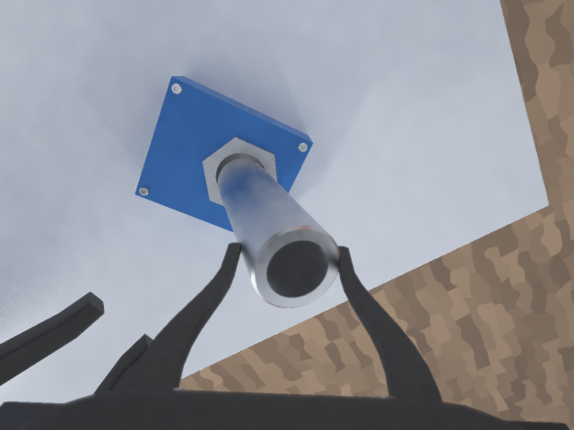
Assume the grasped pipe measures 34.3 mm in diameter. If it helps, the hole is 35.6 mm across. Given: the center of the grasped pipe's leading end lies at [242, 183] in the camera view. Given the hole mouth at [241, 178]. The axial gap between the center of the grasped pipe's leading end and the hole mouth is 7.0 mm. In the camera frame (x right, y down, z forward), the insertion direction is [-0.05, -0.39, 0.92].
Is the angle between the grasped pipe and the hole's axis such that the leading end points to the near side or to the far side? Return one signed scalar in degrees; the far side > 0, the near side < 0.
+6

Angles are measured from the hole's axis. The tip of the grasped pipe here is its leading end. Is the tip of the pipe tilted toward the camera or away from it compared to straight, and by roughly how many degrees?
Away from the camera, 6°

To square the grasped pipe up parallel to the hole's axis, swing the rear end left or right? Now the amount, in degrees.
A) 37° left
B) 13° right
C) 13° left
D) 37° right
C

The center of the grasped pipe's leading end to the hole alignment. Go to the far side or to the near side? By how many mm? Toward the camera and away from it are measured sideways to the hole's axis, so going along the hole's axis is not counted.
near side, 0.9 mm
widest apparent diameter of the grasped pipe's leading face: 50 px
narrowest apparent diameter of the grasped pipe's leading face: 48 px
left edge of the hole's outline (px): [216, 171]
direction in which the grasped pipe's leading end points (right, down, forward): [-0.29, -0.35, 0.89]
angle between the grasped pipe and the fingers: 19°
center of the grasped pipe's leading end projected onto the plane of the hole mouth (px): [243, 180]
